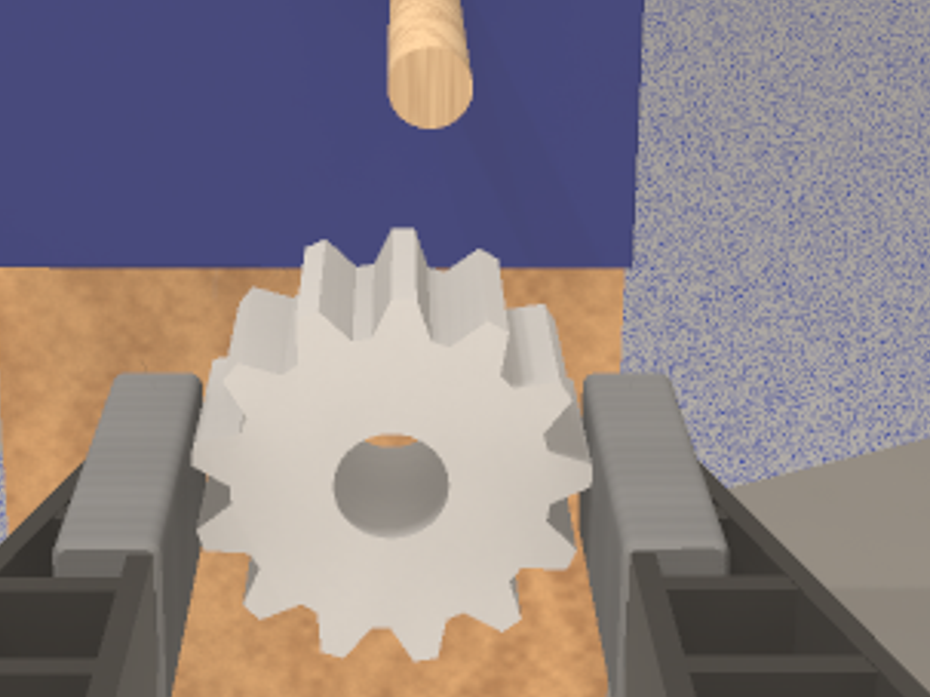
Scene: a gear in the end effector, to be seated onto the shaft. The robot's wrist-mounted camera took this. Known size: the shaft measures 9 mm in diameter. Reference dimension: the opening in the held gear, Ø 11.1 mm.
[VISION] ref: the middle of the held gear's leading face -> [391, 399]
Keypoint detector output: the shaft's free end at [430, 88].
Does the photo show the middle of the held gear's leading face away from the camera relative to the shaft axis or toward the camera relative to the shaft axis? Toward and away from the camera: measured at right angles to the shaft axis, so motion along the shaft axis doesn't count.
Away
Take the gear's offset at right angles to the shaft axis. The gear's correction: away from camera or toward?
Toward the camera.
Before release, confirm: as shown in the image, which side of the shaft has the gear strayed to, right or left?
Left
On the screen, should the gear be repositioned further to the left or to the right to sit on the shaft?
It should be repositioned further to the right.
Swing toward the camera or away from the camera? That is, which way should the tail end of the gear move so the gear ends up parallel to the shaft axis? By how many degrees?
0°
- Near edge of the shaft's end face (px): [429, 47]
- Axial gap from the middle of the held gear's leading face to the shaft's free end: 9.0 mm
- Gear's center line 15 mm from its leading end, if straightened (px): [391, 465]
